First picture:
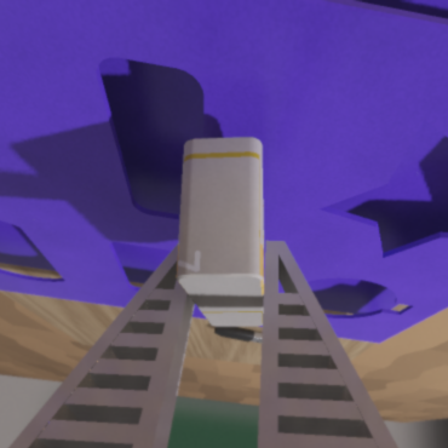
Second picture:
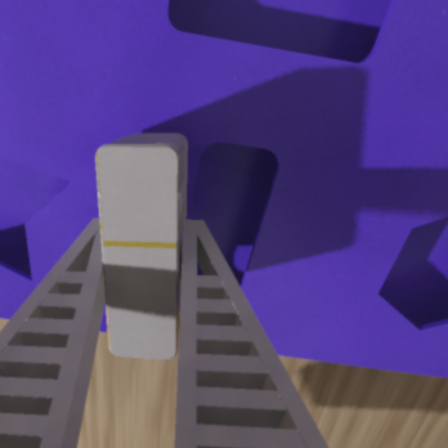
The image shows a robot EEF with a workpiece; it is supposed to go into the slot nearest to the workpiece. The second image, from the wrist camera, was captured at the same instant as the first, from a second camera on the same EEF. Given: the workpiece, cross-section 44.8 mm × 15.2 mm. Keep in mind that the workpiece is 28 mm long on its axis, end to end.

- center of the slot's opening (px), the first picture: (160, 160)
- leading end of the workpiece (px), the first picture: (232, 198)
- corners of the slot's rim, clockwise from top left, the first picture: (89, 52), (204, 73), (201, 223), (134, 212)
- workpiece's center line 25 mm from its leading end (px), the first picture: (230, 296)
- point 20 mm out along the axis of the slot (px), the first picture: (143, 231)
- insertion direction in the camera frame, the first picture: [0.11, -0.92, 0.38]
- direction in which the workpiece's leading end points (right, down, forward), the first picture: [0.01, -0.96, 0.28]
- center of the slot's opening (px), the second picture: (220, 236)
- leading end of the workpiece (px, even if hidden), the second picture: (157, 224)
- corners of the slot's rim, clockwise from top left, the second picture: (203, 138), (284, 151), (234, 313), (169, 304)
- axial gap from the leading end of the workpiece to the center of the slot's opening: 5.3 mm
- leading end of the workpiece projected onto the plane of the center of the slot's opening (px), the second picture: (157, 216)
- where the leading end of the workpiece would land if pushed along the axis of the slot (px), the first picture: (234, 181)
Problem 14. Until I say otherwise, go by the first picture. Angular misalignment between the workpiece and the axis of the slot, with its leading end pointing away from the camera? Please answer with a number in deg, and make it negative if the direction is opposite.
-5
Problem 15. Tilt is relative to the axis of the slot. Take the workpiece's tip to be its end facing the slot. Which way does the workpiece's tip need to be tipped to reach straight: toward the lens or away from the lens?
Away from the lens, by 5°.
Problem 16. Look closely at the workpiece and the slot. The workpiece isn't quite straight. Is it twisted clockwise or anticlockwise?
anticlockwise
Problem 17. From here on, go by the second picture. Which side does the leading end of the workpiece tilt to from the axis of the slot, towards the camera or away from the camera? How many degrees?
away, 7°
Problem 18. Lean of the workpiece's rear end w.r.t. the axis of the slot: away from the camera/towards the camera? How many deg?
towards, 7°
